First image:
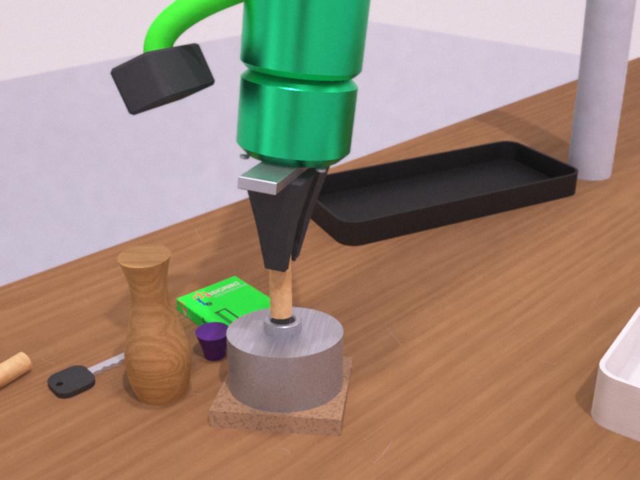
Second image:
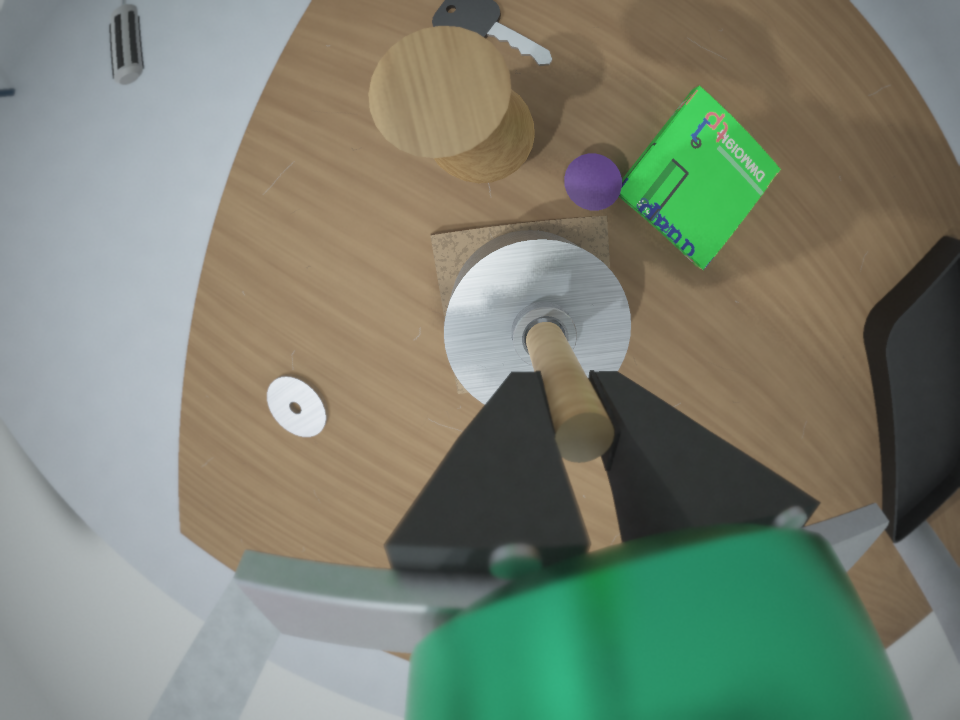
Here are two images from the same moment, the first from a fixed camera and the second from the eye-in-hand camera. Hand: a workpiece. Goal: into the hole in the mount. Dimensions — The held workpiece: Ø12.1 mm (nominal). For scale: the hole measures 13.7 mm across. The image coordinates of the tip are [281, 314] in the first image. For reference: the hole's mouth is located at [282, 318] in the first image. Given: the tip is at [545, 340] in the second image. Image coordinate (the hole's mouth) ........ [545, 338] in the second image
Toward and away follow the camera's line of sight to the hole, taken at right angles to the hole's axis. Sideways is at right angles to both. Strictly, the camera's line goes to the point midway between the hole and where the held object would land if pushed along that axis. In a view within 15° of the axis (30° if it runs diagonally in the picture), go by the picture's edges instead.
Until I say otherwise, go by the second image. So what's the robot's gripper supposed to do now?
Move the workpiece 0.8 mm away from the camera. Then guide it straight in.
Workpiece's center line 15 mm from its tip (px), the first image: [280, 289]
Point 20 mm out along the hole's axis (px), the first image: [282, 285]
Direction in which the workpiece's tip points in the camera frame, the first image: [0.00, 0.95, 0.32]
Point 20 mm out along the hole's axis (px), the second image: [556, 364]
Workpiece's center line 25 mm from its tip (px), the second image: [559, 374]
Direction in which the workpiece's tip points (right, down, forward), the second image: [0.00, -0.40, 0.92]
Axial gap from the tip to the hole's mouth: 2.9 mm
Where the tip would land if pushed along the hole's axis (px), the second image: [543, 336]
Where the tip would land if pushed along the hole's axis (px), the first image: [281, 319]
